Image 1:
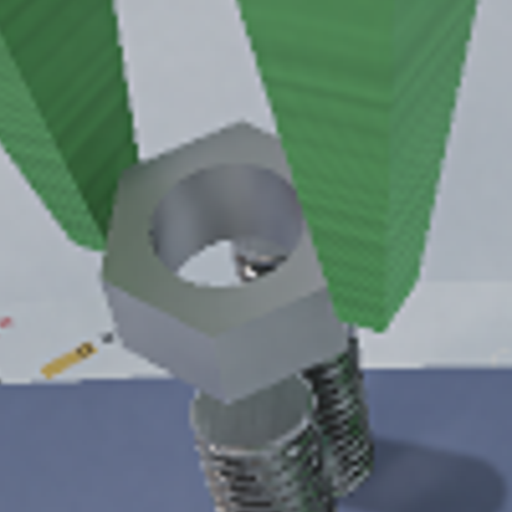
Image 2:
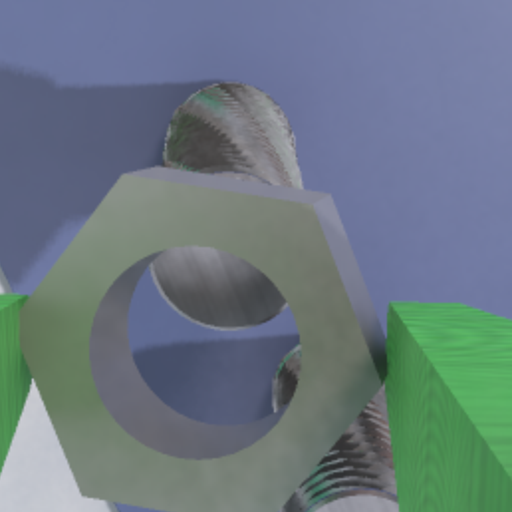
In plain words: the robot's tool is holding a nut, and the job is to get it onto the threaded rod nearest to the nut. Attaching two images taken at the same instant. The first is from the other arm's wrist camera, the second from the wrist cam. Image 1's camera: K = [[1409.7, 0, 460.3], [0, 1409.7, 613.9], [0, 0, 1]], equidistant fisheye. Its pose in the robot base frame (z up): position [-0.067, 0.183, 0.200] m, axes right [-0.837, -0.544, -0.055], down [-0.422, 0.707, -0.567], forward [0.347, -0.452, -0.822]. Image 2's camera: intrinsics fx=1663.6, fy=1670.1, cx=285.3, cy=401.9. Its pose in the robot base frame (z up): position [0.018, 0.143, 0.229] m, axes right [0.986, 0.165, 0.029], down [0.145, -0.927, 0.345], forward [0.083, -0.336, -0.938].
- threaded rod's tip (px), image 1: (250, 403)
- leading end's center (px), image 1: (240, 295)
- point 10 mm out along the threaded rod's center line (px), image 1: (236, 345)
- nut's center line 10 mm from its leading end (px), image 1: (231, 242)
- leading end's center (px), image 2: (223, 329)
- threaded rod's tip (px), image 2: (229, 254)
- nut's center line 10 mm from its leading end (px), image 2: (202, 347)
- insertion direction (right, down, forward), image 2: [-0.03, -0.34, 0.94]
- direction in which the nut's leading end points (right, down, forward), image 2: [0.13, -0.18, 0.97]
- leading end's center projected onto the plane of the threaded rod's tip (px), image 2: (224, 277)
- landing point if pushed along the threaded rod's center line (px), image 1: (263, 392)

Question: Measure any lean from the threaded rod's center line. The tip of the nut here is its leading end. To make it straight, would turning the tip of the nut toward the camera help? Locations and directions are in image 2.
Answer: Yes

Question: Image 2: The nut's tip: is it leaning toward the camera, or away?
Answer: away

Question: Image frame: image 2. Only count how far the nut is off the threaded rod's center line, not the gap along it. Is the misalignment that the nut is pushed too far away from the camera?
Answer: Yes

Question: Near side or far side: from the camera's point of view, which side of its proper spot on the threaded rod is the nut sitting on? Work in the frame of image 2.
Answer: Far side

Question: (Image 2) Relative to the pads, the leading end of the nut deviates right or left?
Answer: right

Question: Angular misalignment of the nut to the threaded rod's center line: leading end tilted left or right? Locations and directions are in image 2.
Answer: right

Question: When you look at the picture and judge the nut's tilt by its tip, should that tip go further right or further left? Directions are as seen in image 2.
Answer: The tip should go further left.

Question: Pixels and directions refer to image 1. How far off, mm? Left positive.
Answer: -1.8 mm

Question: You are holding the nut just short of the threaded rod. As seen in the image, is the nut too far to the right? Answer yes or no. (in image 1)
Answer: Yes
